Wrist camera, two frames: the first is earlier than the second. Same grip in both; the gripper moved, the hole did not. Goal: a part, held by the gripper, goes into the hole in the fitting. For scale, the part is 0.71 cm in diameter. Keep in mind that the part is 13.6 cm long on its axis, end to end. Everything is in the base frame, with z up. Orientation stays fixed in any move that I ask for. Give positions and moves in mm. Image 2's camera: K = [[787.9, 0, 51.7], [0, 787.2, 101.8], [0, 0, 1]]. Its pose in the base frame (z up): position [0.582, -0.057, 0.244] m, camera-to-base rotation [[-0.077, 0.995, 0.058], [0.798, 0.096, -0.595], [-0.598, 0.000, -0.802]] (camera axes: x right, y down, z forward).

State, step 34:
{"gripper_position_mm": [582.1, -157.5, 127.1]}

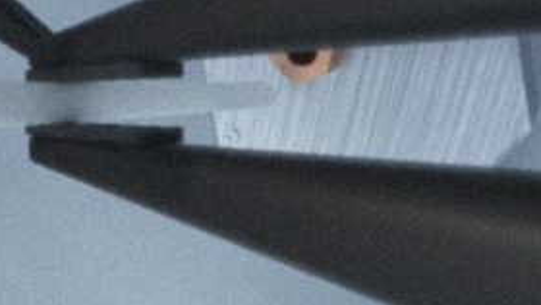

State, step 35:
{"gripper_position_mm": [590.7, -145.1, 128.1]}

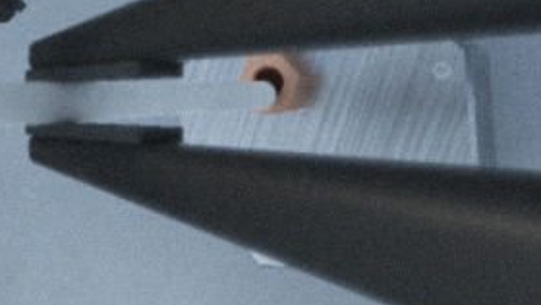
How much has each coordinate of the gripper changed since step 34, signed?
[8.6, 12.4, 1.0]

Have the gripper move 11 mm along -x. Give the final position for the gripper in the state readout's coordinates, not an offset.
[579.7, -145.1, 128.1]

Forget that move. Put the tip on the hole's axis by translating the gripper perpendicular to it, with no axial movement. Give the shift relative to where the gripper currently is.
[-3.3, -0.3, 0.0]
